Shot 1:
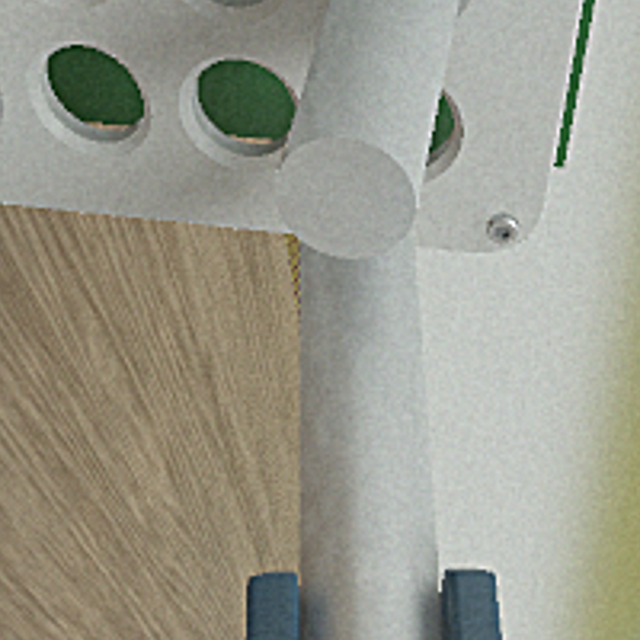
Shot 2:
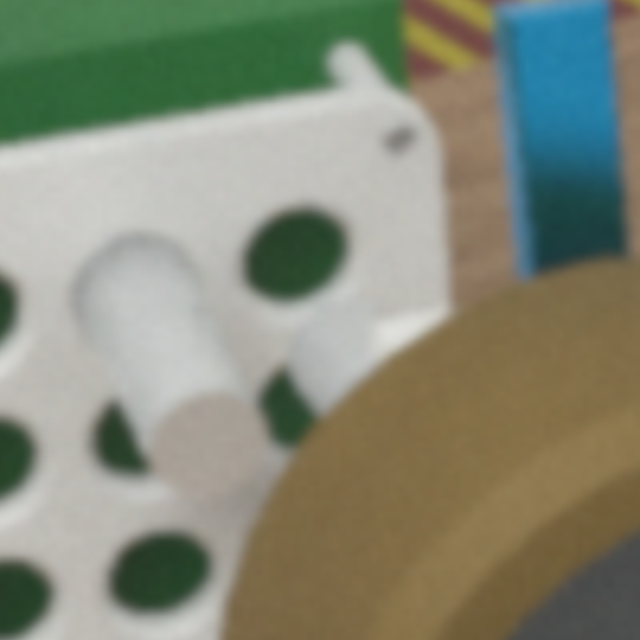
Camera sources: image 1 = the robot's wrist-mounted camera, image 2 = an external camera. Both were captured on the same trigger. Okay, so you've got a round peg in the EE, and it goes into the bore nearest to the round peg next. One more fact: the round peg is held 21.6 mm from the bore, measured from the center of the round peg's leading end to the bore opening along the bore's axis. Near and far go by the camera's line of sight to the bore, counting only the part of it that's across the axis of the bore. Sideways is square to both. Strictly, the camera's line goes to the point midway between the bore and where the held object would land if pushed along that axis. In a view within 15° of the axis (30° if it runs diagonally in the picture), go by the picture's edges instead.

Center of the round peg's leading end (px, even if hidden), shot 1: [357, 240]
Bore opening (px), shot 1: [398, 130]
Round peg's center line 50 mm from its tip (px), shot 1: [369, 582]
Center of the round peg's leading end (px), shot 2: [345, 354]
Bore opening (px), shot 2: [300, 265]
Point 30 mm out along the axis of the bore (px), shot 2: [361, 371]
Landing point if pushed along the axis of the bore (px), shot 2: [301, 278]
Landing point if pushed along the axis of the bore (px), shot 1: [383, 129]

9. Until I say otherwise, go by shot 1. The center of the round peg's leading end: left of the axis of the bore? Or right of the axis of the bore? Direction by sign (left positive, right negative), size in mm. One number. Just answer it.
+1.8

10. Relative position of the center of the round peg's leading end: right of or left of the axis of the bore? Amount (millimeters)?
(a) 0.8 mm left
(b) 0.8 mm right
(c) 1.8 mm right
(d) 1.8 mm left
d

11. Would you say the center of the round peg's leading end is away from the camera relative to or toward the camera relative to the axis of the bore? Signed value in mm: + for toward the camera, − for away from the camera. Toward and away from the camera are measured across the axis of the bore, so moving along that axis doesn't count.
-0.4

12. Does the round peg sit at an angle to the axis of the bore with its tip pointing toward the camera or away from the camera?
Away

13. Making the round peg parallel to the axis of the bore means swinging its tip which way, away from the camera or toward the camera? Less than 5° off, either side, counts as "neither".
neither

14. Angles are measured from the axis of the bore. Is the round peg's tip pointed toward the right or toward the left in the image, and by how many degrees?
Toward the left, 11°
